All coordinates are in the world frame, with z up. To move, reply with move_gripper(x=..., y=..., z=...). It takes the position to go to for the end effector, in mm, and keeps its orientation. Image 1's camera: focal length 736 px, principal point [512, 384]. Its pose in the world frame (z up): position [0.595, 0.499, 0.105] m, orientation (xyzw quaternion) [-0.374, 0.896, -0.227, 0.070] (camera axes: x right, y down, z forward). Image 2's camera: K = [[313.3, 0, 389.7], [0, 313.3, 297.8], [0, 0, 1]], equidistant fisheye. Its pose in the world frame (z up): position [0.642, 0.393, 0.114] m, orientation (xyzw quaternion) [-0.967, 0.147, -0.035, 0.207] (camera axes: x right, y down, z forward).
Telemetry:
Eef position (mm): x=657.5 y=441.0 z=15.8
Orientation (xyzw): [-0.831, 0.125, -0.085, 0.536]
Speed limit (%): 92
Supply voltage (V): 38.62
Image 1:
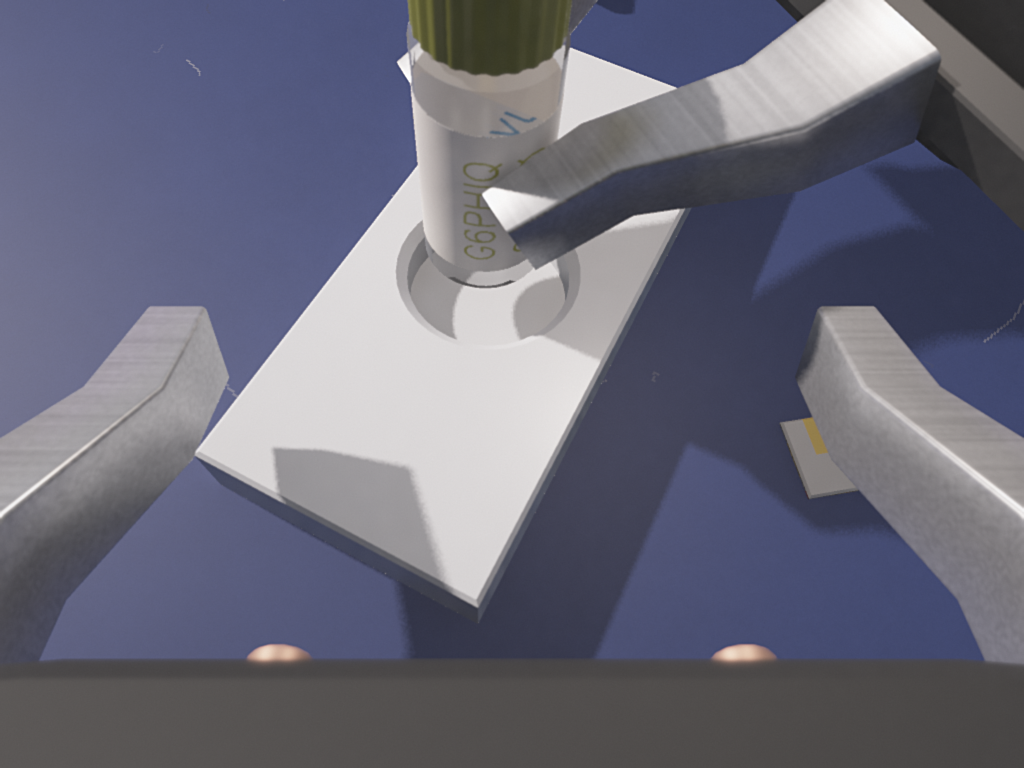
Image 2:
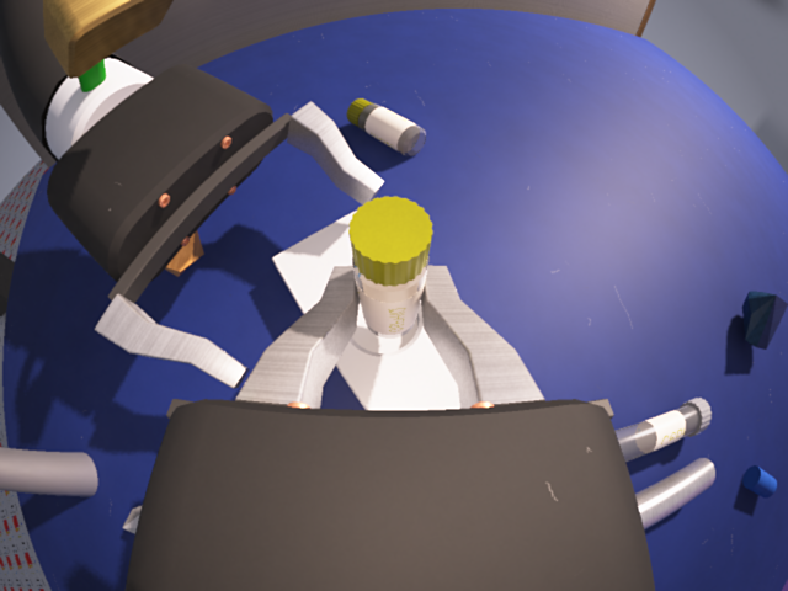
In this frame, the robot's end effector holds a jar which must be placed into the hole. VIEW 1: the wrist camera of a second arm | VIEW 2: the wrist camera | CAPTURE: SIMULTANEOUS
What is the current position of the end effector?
x=657.5 y=441.0 z=15.8

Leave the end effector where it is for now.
move_gripper(x=657.5, y=441.0, z=15.8)
